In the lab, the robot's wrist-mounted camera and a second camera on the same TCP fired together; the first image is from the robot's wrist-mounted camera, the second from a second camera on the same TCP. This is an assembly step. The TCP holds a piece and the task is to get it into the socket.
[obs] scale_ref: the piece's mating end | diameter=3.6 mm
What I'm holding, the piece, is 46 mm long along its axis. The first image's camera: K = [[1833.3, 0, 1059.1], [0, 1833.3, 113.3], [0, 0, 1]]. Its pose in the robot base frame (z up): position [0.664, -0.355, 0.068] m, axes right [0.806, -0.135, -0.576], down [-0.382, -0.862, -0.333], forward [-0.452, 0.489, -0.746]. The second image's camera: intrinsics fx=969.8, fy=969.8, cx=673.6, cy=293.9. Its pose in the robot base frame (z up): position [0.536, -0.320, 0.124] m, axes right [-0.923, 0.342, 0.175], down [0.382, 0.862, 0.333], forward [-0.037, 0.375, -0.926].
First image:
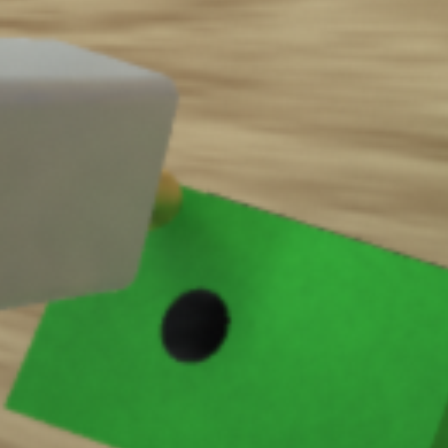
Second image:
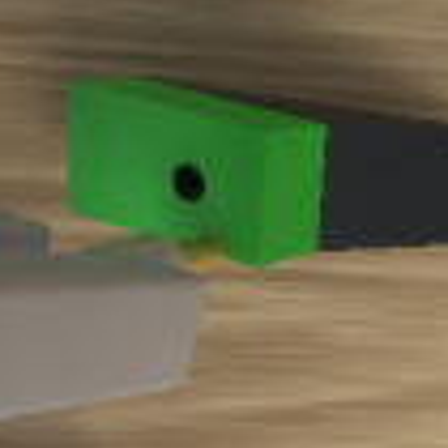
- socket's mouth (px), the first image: [195, 326]
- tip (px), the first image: [159, 203]
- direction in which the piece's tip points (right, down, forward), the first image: [0.14, 0.28, 0.95]
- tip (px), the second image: [219, 246]
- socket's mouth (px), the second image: [188, 183]
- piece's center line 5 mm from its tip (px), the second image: [183, 258]
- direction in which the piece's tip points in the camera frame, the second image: [0.30, -0.28, 0.91]
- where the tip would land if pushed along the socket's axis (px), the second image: [223, 245]
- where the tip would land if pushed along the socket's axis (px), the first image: [165, 205]
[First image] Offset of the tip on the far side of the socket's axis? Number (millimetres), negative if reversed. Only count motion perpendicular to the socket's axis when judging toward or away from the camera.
4.4
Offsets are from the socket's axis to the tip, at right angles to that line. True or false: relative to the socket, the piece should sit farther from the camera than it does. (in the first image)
False
